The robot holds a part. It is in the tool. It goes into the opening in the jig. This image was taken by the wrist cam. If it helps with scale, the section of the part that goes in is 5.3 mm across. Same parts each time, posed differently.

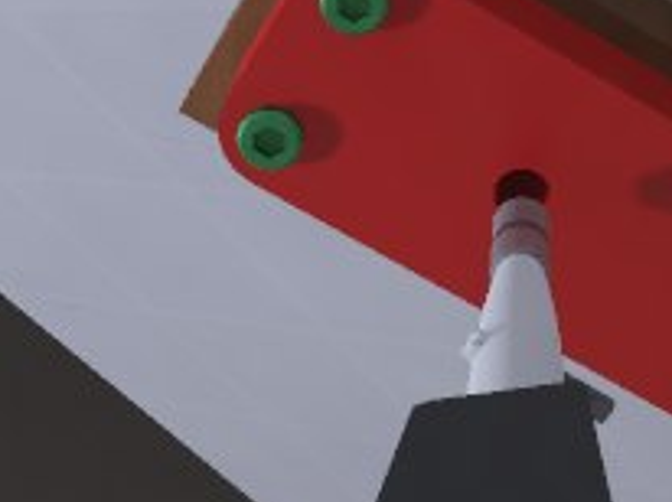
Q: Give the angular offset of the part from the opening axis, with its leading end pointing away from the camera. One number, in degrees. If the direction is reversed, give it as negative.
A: 4
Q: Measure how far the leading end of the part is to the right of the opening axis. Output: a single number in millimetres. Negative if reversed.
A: 0
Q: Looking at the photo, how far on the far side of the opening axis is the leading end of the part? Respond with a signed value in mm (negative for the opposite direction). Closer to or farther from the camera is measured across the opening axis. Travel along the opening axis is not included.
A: 0

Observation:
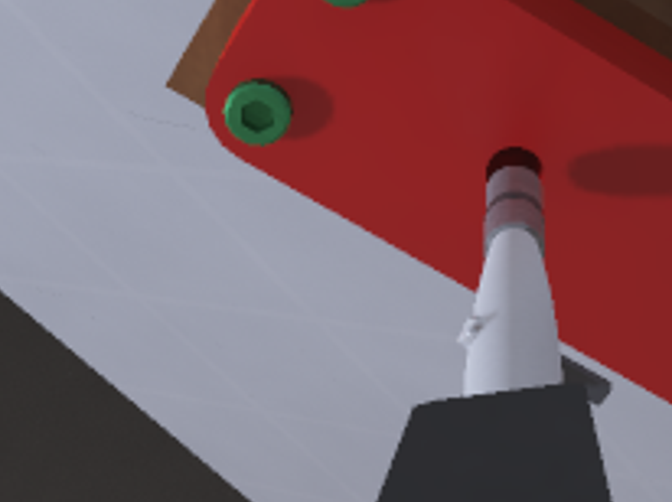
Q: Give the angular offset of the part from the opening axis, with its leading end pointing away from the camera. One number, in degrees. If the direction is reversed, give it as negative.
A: 0
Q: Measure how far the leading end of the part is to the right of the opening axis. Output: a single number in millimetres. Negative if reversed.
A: 0
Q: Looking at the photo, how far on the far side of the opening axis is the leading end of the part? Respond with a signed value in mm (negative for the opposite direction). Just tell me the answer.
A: 0

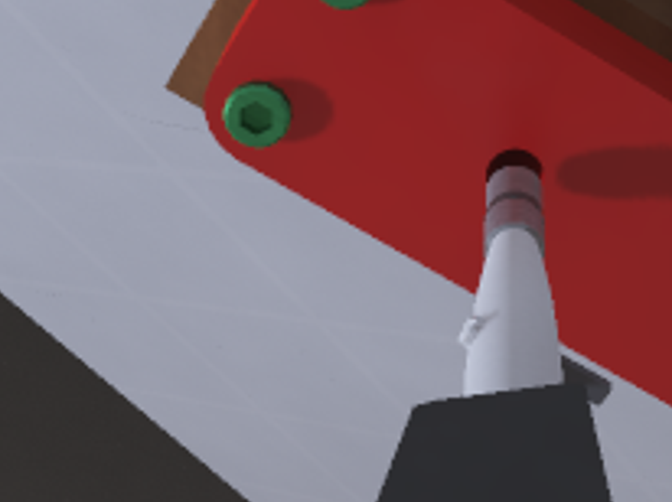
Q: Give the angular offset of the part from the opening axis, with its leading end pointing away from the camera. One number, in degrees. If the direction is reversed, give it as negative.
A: 0
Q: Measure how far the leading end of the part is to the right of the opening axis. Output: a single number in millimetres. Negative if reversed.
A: 0
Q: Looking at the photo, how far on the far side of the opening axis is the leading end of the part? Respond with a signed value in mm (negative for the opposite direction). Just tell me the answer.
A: 0

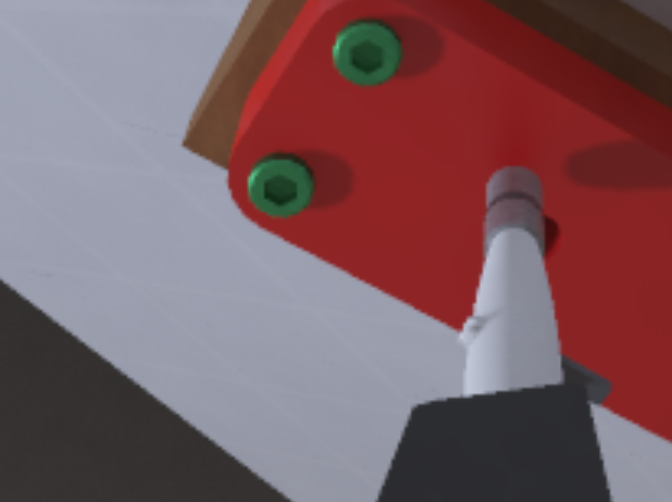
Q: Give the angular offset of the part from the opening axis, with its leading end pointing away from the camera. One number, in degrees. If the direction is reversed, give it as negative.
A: 4
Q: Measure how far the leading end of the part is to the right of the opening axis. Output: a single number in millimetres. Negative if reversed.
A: -1
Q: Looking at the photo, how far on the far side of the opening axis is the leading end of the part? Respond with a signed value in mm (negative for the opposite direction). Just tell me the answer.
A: -7

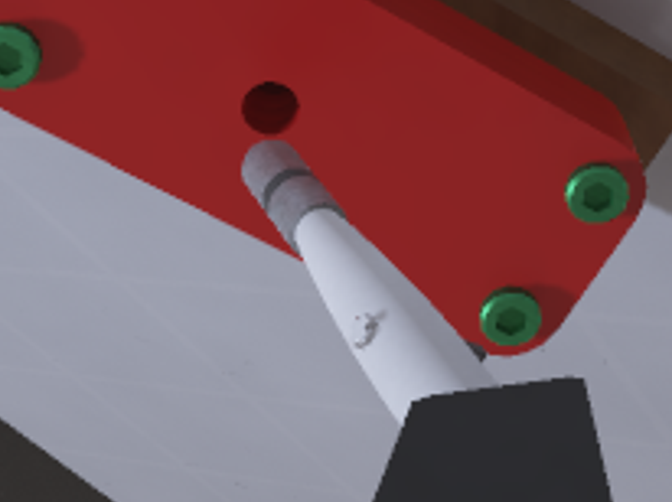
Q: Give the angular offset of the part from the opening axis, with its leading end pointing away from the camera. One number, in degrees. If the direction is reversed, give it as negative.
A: -1
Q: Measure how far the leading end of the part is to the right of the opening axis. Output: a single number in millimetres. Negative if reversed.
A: 0
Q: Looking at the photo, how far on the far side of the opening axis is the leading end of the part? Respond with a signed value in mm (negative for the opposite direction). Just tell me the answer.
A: 0

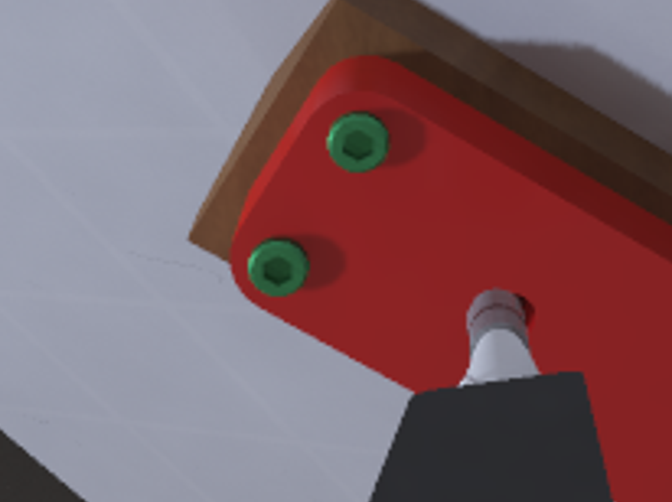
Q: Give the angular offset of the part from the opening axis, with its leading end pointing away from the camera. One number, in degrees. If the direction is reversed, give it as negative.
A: 10
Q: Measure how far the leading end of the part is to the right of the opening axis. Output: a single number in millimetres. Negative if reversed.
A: -1
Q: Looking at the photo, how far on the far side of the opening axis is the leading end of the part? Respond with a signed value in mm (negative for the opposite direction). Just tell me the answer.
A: -8

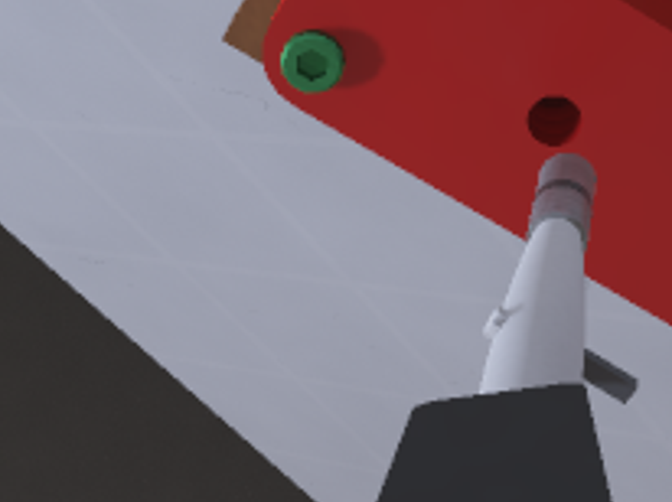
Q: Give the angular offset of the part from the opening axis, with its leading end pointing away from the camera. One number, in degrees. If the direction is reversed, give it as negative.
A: -1
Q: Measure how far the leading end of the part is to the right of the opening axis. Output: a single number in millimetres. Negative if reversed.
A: 1
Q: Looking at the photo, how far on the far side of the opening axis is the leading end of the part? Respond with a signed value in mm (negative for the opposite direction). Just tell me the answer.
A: 0
